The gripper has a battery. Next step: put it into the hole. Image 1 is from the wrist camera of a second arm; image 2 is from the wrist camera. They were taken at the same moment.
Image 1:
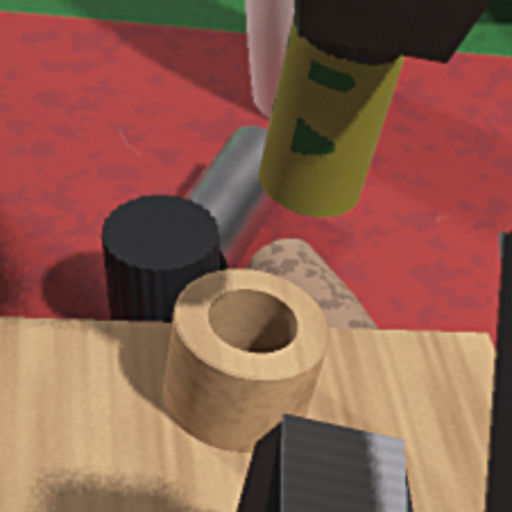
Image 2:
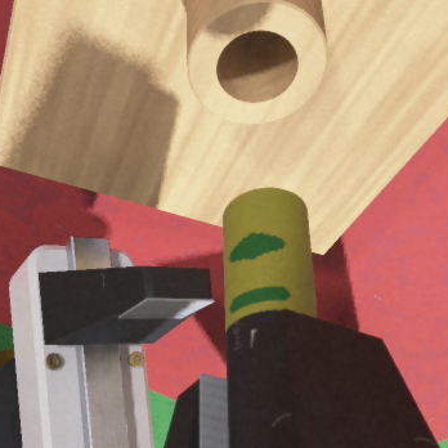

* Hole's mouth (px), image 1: (253, 320)
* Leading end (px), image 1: (308, 184)
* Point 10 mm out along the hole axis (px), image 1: (264, 273)
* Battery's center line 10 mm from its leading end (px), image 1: (325, 123)
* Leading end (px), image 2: (264, 215)
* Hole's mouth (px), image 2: (257, 68)
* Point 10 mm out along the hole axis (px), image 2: (259, 107)
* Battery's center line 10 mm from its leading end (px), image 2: (267, 264)
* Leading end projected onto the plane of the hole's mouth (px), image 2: (256, 91)
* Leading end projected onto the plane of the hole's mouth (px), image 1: (270, 340)

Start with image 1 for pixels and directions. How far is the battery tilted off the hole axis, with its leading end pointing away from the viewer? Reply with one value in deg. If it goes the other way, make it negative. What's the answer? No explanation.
1

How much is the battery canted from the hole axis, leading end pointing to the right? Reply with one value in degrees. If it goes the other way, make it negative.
-1

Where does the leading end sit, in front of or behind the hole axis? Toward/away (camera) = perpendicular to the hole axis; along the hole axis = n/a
In front

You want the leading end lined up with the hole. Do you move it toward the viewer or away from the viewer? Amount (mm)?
Away, 3.5 mm
